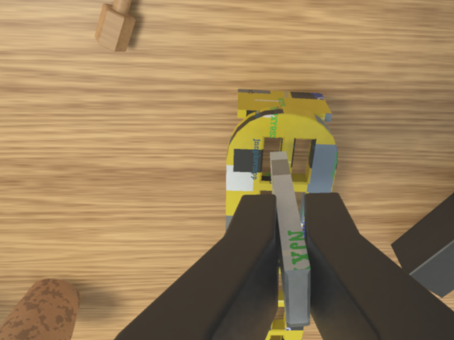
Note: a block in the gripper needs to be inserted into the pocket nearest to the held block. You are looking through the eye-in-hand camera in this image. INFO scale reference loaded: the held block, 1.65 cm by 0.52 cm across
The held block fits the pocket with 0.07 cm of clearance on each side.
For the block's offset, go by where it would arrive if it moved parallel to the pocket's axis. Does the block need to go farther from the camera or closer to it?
Farther from the camera, by 0.8 mm.
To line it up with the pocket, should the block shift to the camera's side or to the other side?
the other side
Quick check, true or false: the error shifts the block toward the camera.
True
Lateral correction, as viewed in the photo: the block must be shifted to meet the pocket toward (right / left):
Left
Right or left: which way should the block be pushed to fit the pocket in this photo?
It should be pushed to the left.
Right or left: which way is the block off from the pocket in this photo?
It's off to the right.
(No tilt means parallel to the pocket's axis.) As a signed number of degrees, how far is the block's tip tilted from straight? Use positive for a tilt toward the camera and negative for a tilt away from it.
-4°
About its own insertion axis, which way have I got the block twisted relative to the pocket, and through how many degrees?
Counterclockwise, through 7 degrees.
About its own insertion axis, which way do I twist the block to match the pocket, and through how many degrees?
Clockwise, through 7 degrees.
